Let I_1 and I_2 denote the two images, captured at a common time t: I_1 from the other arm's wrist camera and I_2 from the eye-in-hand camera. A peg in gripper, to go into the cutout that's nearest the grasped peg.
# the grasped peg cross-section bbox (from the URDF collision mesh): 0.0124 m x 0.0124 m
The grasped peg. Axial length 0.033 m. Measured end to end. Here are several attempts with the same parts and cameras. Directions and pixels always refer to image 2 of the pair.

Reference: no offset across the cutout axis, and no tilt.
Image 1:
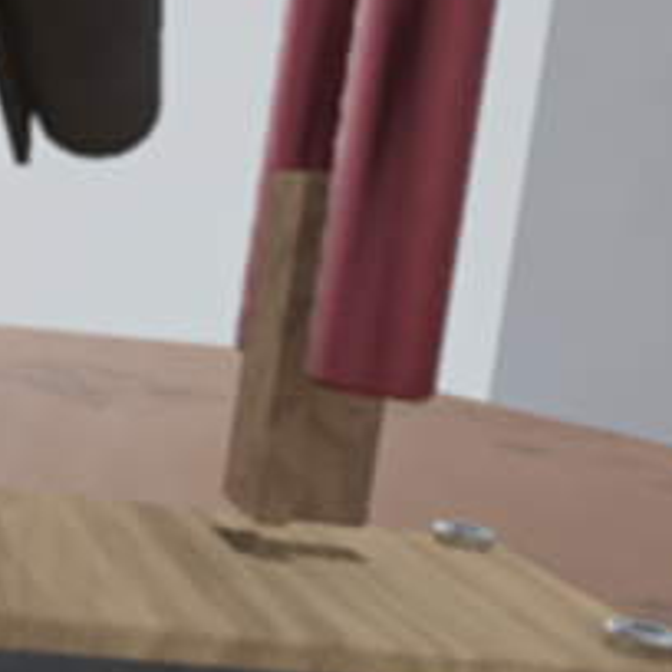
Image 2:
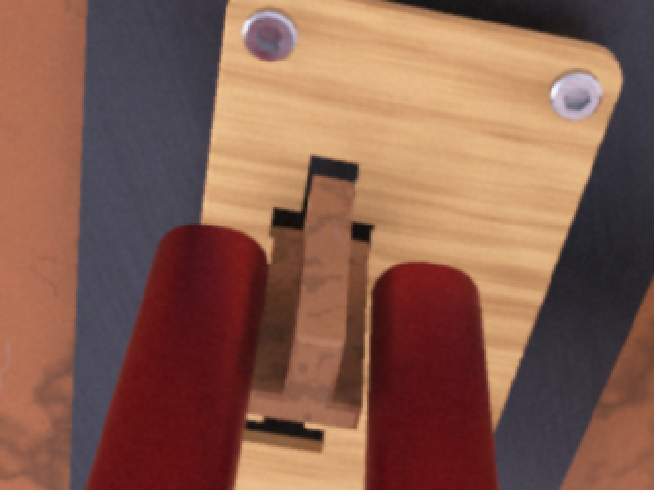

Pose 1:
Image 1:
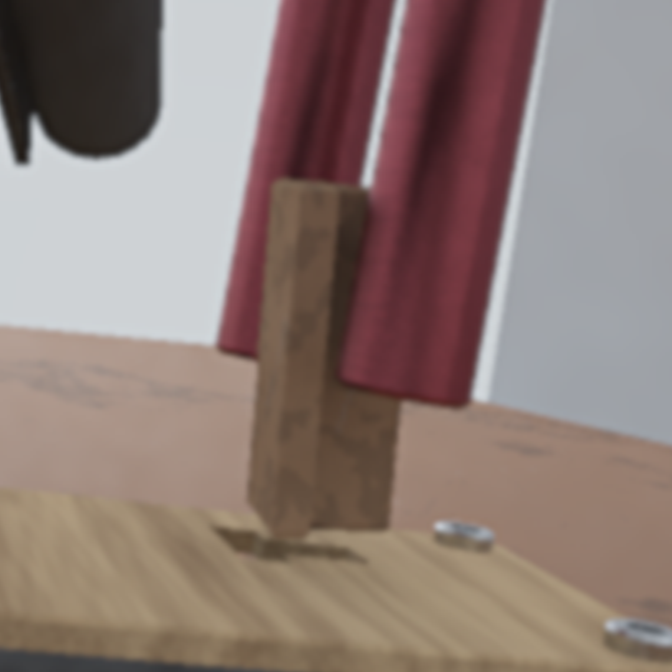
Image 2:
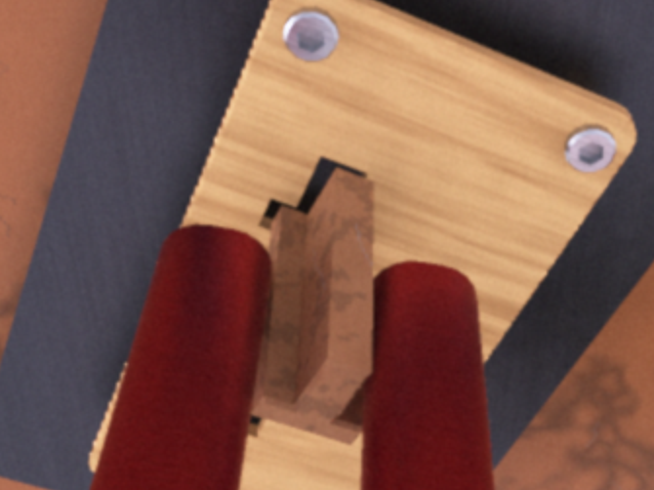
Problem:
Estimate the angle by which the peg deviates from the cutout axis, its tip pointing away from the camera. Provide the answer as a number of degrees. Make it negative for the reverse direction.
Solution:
-5

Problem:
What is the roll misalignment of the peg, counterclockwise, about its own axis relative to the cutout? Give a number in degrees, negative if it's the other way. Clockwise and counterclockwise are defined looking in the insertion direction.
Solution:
-3

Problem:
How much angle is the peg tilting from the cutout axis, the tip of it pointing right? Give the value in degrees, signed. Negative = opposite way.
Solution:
-1

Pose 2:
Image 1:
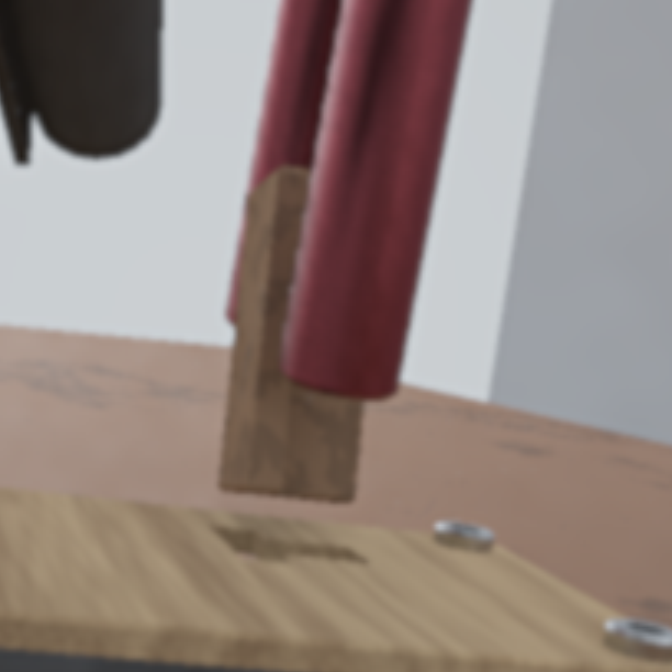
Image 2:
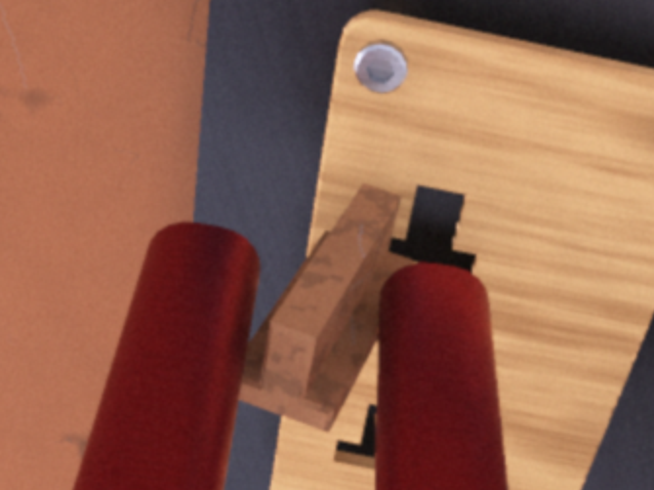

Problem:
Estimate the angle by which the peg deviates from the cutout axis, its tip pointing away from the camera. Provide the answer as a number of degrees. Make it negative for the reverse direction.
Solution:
1

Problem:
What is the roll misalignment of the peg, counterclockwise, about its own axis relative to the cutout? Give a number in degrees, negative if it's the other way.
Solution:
-2

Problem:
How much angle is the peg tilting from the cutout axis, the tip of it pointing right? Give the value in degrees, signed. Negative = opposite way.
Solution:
11

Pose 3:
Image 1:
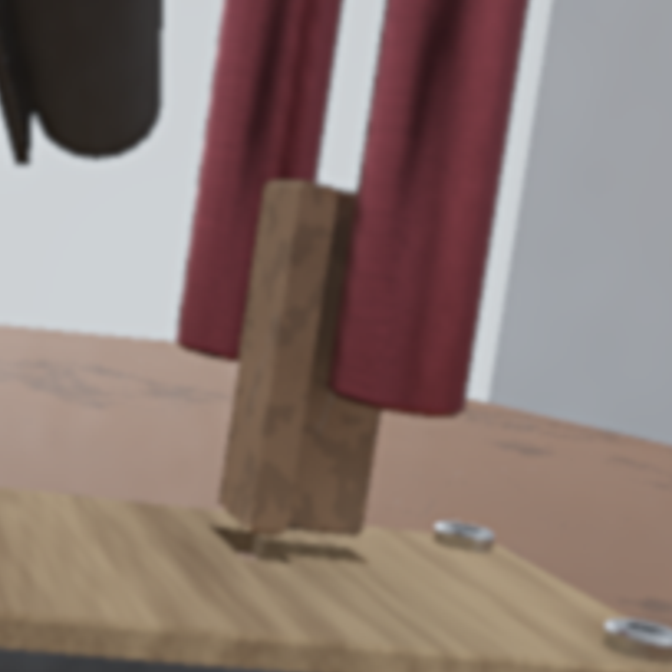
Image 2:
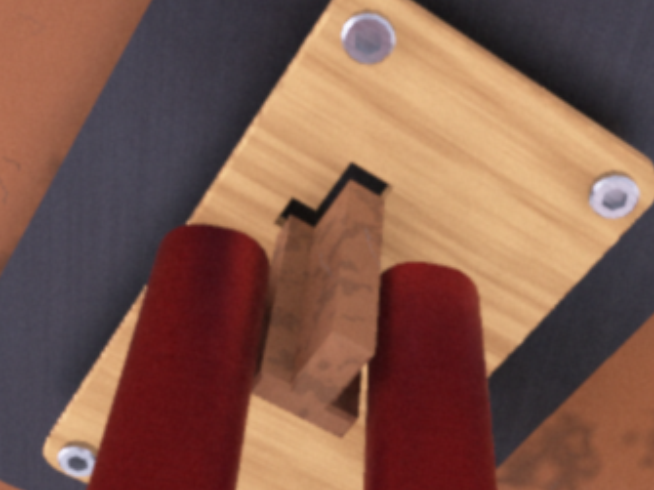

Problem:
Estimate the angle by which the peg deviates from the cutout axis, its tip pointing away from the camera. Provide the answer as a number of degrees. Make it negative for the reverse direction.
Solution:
0

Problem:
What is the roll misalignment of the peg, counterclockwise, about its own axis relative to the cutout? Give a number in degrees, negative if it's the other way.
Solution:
0

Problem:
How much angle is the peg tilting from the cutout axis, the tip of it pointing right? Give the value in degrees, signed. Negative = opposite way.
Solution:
0

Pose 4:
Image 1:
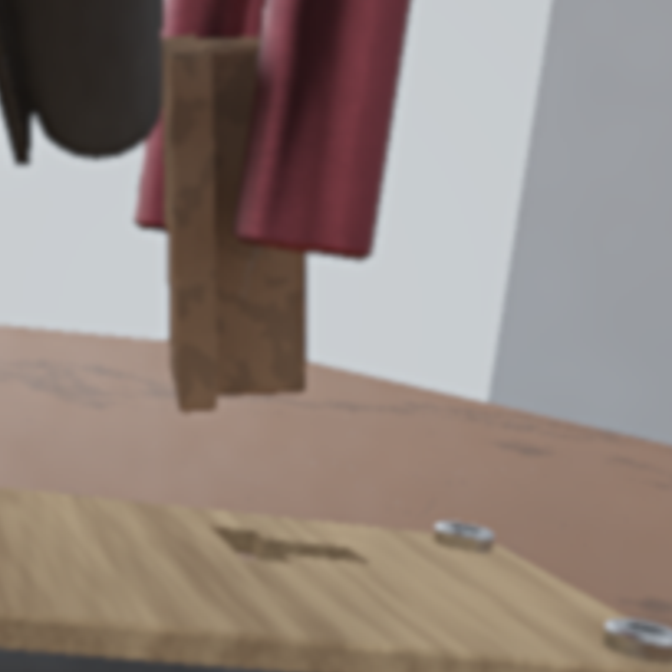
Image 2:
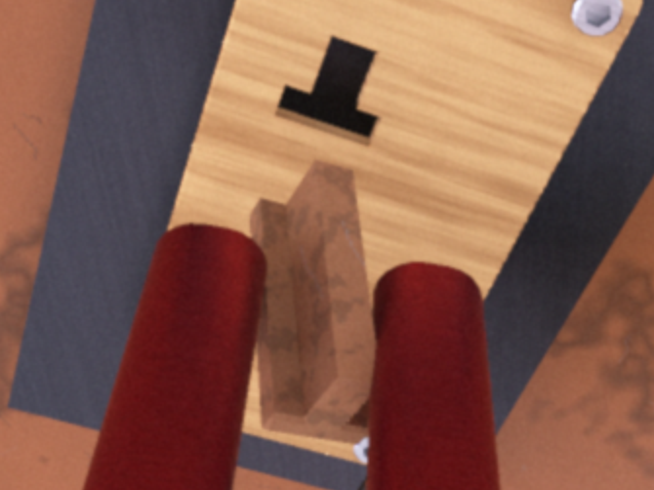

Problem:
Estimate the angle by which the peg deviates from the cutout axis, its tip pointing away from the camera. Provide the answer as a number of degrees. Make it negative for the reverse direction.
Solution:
-15

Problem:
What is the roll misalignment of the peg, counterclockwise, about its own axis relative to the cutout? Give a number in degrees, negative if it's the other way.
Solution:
-7

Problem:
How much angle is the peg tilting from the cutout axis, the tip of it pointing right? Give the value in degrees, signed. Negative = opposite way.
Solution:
-9
